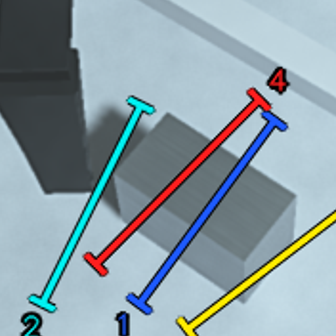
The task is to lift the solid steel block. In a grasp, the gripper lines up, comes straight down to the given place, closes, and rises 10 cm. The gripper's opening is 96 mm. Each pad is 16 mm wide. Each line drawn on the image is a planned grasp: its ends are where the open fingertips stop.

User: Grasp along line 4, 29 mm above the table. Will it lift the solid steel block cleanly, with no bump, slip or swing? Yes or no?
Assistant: Yes
